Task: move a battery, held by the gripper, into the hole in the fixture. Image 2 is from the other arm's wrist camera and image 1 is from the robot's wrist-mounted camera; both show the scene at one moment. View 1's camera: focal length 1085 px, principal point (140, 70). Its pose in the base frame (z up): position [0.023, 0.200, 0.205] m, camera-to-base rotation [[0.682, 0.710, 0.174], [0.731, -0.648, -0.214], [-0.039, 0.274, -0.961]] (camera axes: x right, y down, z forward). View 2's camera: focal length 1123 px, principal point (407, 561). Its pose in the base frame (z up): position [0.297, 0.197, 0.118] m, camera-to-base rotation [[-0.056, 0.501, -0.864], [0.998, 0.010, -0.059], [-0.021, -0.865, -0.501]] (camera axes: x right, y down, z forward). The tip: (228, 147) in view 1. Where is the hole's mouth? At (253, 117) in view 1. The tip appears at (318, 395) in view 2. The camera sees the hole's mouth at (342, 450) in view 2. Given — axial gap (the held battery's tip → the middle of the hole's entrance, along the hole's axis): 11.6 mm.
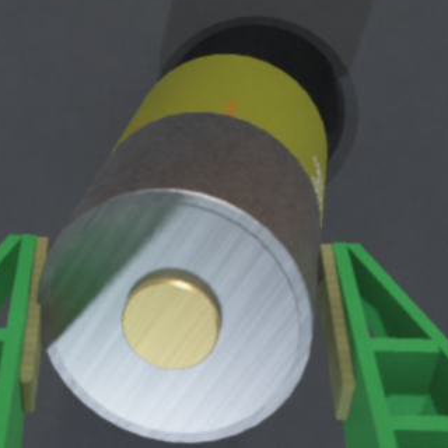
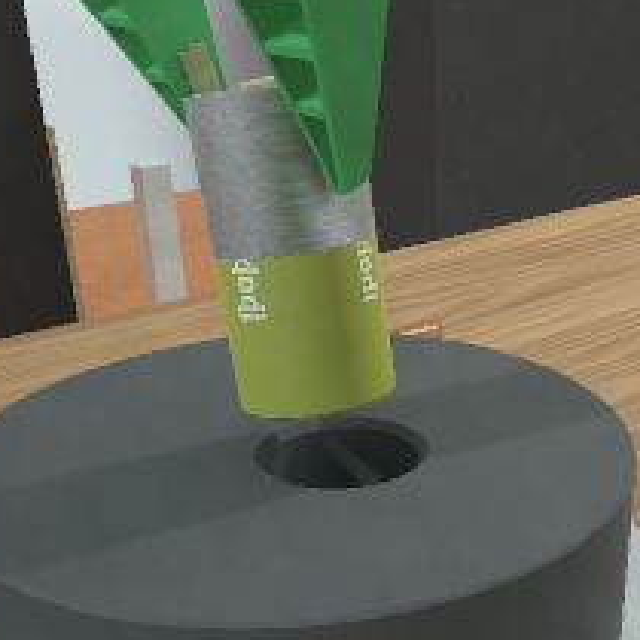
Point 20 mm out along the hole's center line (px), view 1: (261, 156)
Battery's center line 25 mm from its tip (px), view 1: (210, 203)
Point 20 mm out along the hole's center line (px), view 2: (337, 361)
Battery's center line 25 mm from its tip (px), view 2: (299, 276)
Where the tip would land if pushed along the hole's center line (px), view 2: (321, 446)
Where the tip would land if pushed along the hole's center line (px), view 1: (226, 125)

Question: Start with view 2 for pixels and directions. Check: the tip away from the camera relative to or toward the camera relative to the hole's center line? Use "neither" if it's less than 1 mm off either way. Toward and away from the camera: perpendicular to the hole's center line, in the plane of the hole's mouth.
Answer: Away

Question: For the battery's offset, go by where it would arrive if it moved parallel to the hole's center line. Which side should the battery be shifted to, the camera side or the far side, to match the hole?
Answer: The camera side, 2.8 mm.

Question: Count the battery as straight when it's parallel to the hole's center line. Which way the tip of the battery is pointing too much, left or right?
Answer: It points too much to the right.

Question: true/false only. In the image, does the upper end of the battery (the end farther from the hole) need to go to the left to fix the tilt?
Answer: false

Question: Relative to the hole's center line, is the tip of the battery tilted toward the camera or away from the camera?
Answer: Toward

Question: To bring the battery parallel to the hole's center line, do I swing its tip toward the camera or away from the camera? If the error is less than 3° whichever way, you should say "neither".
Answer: Away

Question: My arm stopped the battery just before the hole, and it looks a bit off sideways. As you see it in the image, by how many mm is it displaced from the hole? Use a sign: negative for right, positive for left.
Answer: +4.3 mm

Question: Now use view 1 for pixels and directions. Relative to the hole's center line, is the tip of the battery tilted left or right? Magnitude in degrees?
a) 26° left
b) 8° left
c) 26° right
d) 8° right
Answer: d
